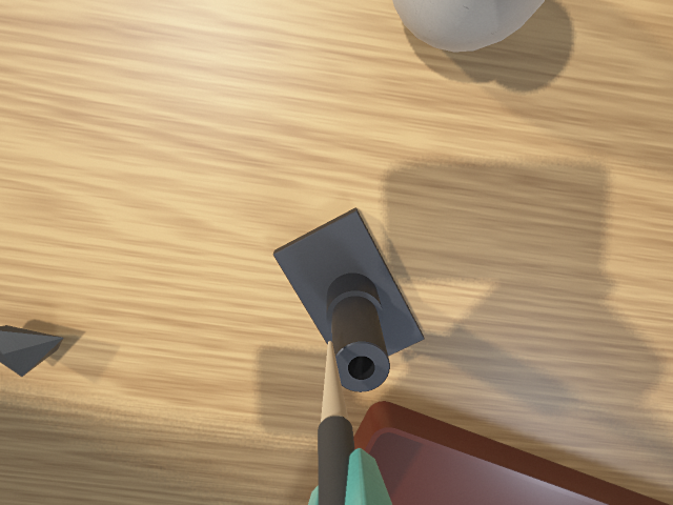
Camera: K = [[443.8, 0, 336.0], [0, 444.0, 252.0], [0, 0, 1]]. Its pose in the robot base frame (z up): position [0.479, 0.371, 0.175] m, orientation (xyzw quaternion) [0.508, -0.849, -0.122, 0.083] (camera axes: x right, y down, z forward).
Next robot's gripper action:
Swing the held dispenser's rear end 3° toward the camera, pivoting on its tip. Shift the held dispenser 8.5 mm right and 9.8 mm away from the camera. Then slide it straight in.
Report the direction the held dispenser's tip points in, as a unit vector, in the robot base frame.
[0.06, 0.00, -1.00]
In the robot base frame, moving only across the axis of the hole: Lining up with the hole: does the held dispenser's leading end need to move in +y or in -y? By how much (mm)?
3.7 mm -y
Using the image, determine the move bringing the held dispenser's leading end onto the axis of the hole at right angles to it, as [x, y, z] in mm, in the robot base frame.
[-12.4, -3.7, 0.0]
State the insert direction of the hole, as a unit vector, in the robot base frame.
[0.00, 0.00, -1.00]
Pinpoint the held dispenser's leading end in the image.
(330, 342)
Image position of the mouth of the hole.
(361, 368)
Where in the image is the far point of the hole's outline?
(362, 379)
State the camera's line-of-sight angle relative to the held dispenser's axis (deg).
32
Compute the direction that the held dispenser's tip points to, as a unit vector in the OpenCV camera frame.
[-0.04, -0.34, 0.94]
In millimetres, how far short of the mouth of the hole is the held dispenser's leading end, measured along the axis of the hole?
1.7 mm
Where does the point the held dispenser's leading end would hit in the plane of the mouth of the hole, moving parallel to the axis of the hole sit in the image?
(330, 340)
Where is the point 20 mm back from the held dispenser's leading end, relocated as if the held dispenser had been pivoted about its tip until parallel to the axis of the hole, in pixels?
(330, 383)
